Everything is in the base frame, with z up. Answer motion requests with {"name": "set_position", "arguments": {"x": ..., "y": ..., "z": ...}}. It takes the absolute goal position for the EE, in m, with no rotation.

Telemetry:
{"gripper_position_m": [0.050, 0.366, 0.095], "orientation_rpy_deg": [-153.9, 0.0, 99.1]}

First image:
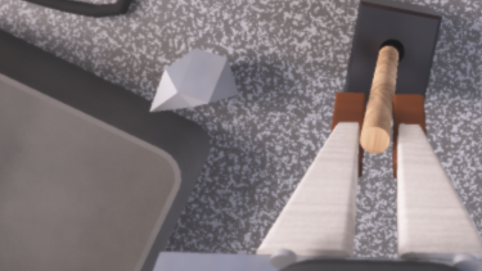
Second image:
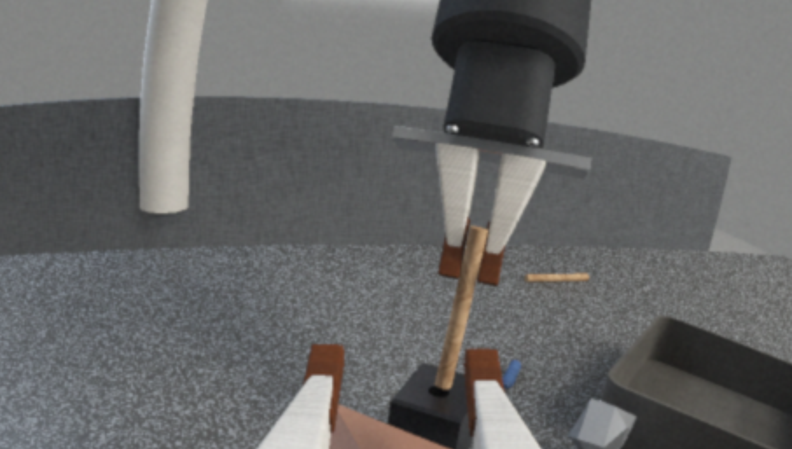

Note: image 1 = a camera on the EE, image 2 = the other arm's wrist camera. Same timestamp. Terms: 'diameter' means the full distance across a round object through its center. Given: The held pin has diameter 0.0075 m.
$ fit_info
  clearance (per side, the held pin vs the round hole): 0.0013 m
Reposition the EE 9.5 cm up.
{"name": "set_position", "arguments": {"x": 0.050, "y": 0.366, "z": 0.190}}
